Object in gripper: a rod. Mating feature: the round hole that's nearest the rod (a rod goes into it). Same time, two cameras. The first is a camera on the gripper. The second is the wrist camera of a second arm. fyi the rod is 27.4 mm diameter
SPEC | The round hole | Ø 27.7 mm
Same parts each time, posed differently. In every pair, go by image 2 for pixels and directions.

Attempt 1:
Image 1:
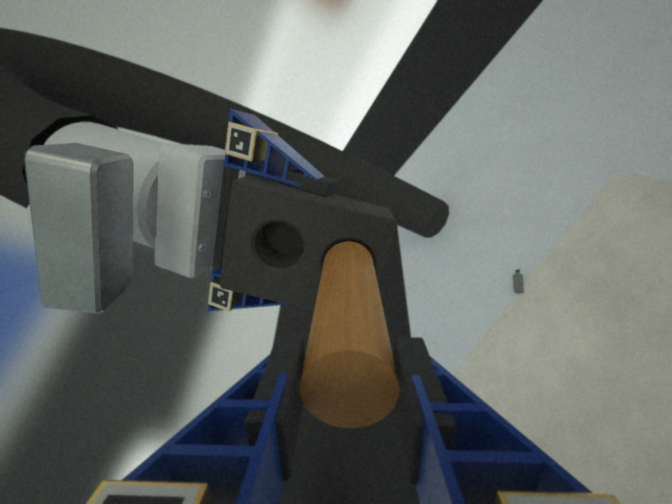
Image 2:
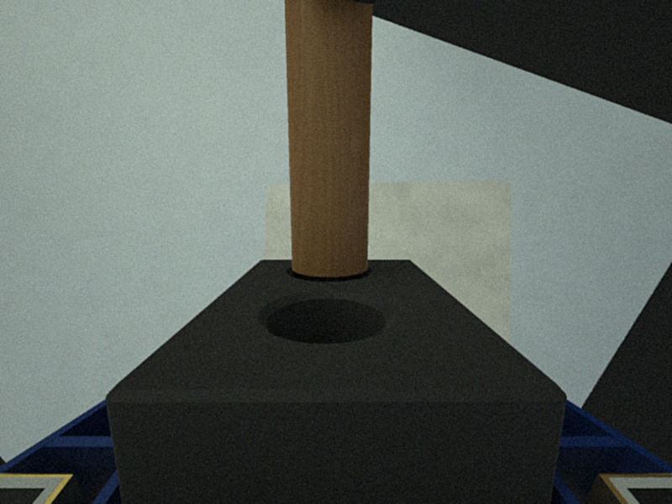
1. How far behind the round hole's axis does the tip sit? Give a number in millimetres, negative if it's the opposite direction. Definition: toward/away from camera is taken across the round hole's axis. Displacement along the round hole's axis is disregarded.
0

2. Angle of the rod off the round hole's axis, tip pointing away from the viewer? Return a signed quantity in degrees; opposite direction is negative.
0
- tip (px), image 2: [329, 266]

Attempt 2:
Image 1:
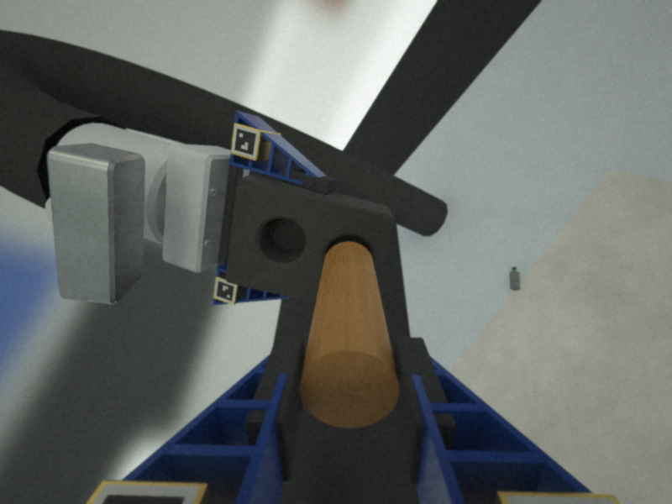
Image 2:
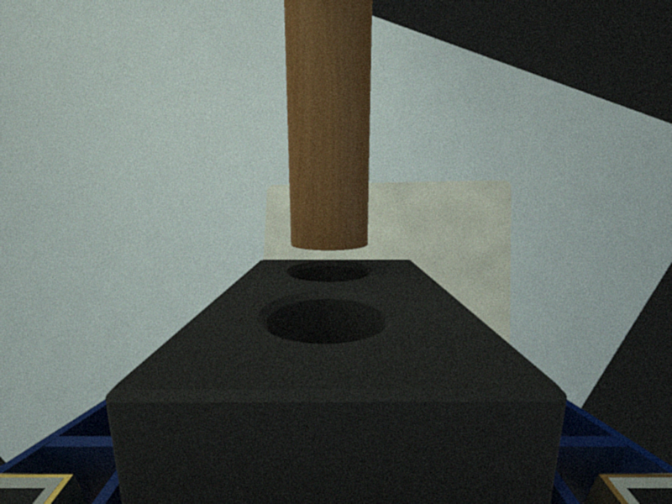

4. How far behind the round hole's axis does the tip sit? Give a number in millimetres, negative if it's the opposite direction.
0

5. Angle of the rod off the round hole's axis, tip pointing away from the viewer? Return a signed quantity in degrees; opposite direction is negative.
0
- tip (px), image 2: [329, 243]

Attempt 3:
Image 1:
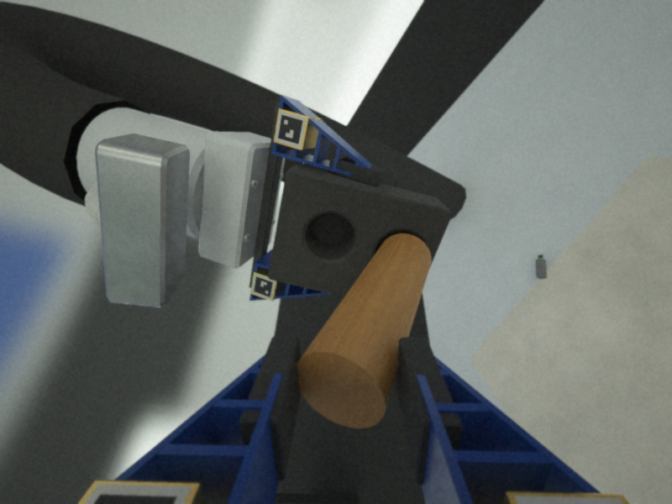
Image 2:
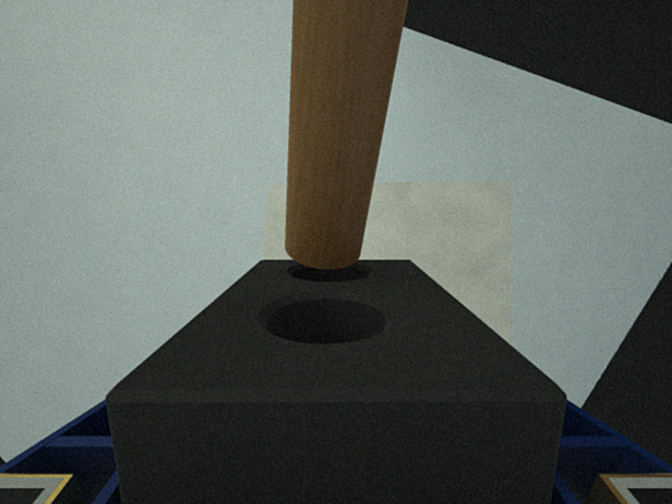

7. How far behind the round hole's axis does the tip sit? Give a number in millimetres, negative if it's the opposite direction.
0

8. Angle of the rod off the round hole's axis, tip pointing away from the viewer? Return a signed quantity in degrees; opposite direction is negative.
21
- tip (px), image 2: [323, 247]

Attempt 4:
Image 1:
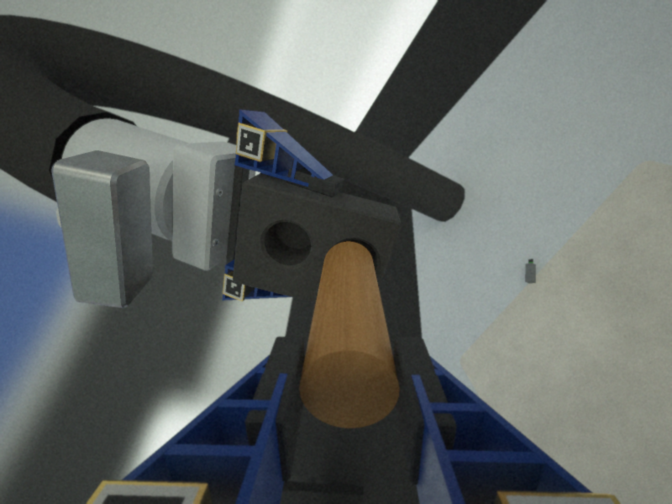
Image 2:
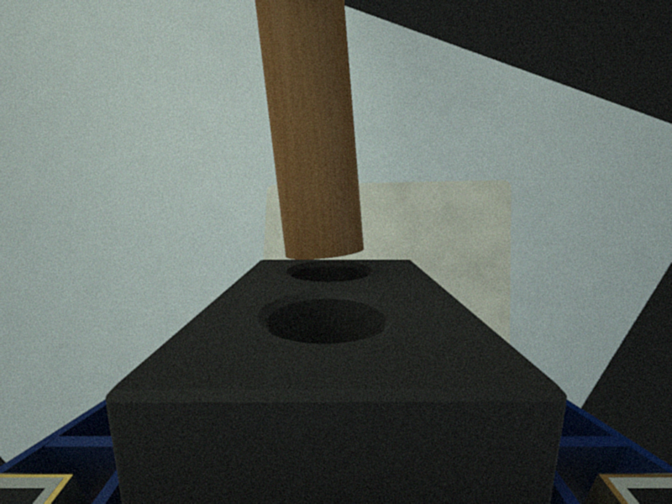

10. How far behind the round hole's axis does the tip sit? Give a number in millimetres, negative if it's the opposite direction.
-3

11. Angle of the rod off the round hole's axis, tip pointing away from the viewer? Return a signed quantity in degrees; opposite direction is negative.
-2
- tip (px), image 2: [324, 251]
